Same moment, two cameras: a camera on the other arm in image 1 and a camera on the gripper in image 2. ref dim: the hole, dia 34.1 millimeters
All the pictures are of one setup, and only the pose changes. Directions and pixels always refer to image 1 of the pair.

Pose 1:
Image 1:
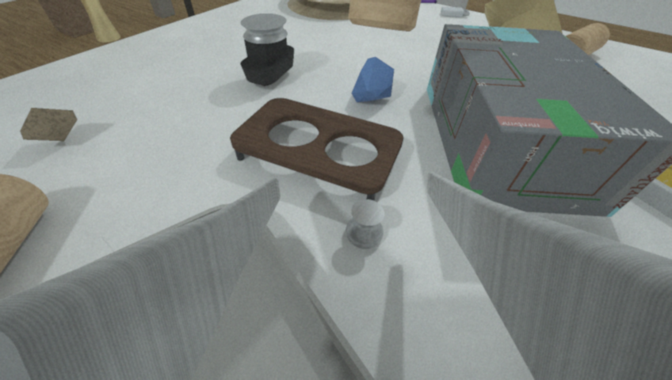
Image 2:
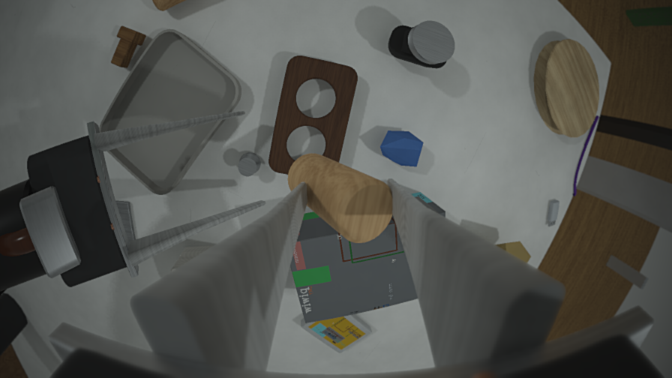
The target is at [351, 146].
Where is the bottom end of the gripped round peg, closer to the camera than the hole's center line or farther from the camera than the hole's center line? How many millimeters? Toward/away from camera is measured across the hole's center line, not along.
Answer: 1.9 mm closer

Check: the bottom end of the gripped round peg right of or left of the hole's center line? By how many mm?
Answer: 8.5 mm right

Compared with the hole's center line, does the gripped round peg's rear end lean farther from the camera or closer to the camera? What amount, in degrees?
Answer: 20 degrees farther
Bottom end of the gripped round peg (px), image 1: [380, 27]
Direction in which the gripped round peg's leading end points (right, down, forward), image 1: [-0.12, 0.88, 0.45]
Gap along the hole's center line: 71.4 mm

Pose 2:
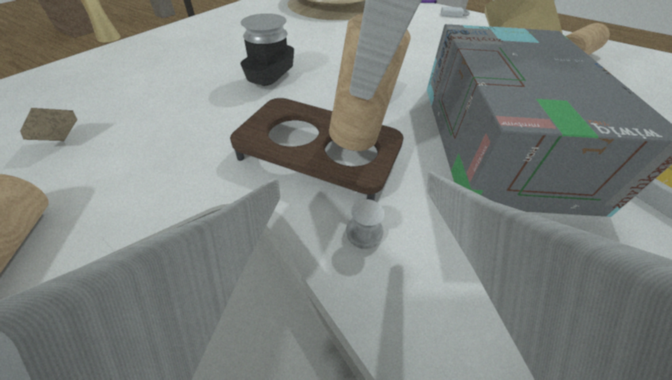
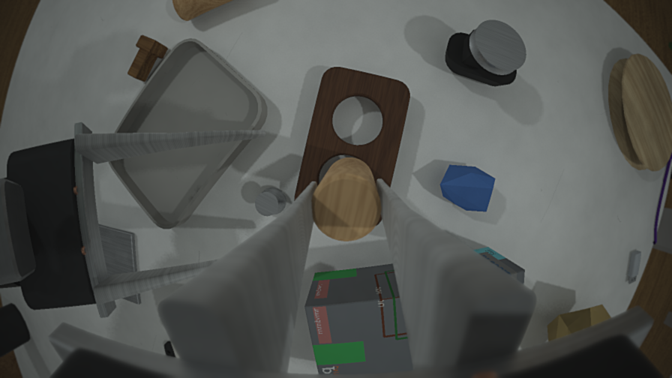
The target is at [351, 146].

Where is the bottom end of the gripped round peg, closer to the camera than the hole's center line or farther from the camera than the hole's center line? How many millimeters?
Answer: 3.8 mm farther

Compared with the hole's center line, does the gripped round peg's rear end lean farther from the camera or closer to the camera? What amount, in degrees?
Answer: 2 degrees closer
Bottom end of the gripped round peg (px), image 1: [352, 136]
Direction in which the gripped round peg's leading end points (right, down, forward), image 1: [-0.16, 0.64, 0.75]
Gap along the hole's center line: 4.9 mm

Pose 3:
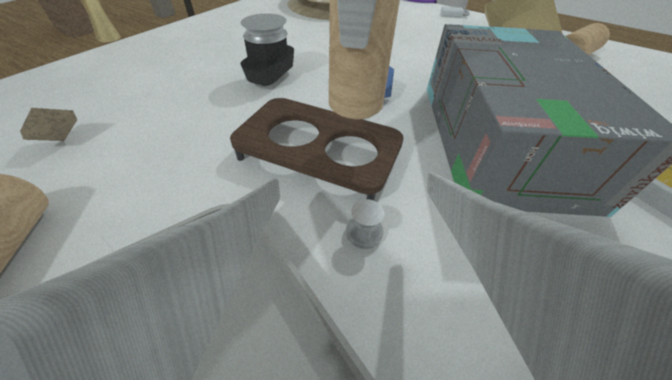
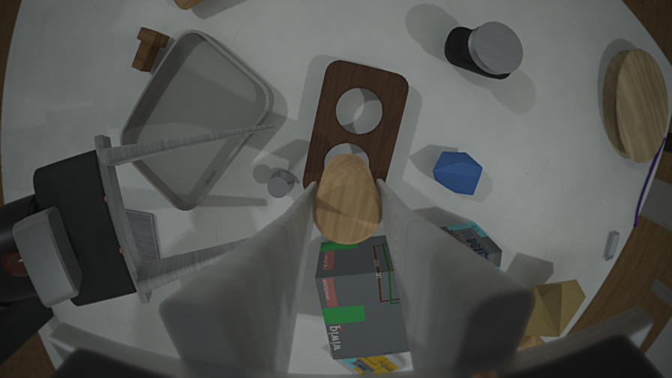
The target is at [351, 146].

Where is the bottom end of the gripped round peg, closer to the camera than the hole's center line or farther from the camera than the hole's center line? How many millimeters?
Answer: 0.0 mm

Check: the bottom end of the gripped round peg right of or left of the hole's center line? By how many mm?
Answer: 0.0 mm

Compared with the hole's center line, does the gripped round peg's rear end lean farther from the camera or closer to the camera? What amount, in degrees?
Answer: 0 degrees
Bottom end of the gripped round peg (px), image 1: [355, 105]
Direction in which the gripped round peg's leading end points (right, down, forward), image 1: [-0.04, 0.68, 0.73]
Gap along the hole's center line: 29.0 mm

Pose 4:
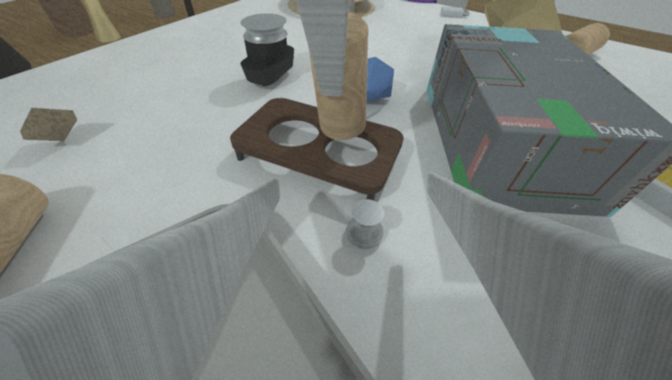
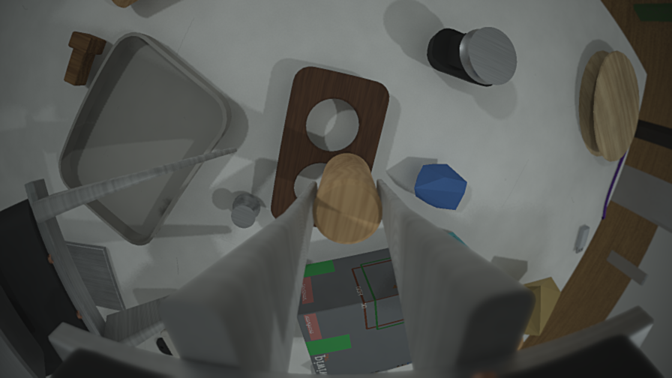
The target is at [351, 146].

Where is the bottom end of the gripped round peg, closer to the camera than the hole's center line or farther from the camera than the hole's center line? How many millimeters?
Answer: 18.0 mm farther

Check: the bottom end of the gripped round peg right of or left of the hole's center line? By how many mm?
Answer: 6.7 mm left

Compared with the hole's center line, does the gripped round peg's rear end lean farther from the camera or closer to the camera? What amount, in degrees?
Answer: 10 degrees closer
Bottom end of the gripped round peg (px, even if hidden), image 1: [342, 125]
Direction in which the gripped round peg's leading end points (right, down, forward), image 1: [0.05, 0.55, 0.83]
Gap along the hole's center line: 2.6 mm
